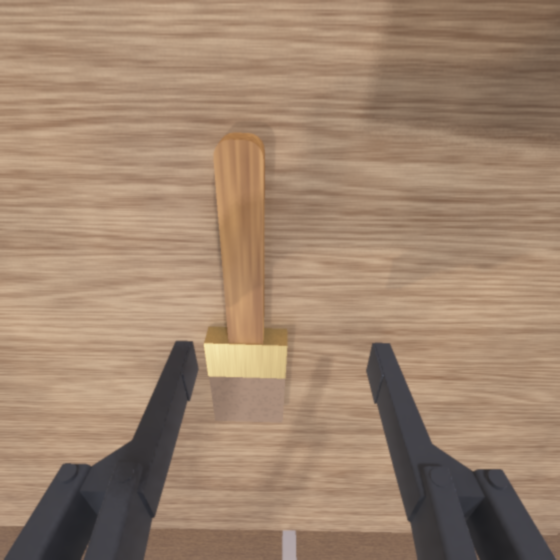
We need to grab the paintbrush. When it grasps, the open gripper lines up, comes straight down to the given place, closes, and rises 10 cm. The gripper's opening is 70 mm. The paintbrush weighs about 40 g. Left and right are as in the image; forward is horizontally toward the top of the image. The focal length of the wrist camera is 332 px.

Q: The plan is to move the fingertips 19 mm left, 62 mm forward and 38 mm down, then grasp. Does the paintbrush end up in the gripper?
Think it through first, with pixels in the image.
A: Open fingertips: (145, 173) and (323, 174)
Their height above the table: 5 mm
Way in: clear.
The fingers overlap it by 7 mm from their tips.
Width at the pads: 17 mm
Once gripped, the pads press on it head-on.
Weight: about 40 g
Center of mass: (246, 337), 87 mm horizontally from the middle of where it's gripped
The pads can hold that.
Answer: Yes

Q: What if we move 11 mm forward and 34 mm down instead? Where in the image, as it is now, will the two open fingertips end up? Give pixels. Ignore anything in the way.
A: (208, 284) and (357, 286)

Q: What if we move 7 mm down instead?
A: (199, 342) and (365, 344)

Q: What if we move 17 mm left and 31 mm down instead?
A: (175, 306) and (320, 307)

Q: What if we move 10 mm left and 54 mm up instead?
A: (117, 506) and (374, 509)

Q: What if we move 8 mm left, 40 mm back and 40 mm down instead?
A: (208, 350) and (330, 351)

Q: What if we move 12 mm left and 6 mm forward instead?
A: (164, 345) and (340, 347)

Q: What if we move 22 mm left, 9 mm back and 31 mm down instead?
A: (168, 319) and (308, 321)
